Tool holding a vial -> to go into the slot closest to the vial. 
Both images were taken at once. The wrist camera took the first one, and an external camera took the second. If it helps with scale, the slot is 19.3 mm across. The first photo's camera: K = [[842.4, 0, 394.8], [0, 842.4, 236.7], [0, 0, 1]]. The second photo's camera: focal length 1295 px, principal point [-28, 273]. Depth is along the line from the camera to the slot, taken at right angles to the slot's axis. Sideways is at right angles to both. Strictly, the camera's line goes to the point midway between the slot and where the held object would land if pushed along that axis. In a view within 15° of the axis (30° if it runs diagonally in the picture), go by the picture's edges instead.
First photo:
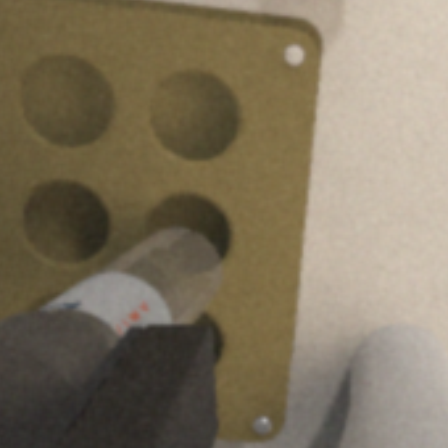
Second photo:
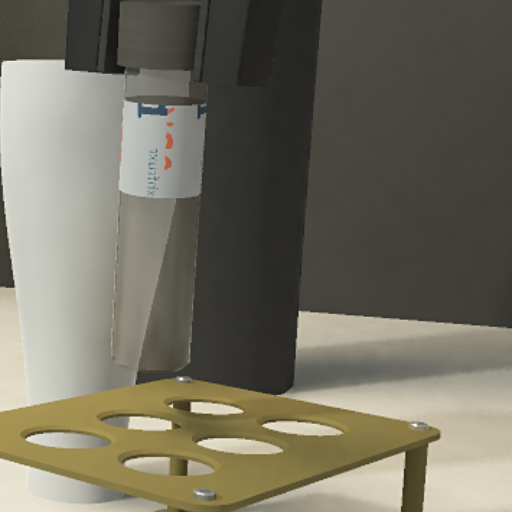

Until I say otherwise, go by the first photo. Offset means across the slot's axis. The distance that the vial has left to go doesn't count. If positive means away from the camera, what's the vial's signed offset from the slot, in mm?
+2.6 mm

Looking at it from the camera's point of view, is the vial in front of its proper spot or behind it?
behind

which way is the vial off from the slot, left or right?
right

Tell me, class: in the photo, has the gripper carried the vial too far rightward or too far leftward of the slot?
It has carried it too far rightward.

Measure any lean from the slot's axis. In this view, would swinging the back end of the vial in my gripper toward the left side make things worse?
Yes

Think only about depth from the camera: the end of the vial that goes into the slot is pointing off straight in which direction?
Away from the camera

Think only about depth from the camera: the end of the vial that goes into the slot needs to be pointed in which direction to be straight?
Toward the camera
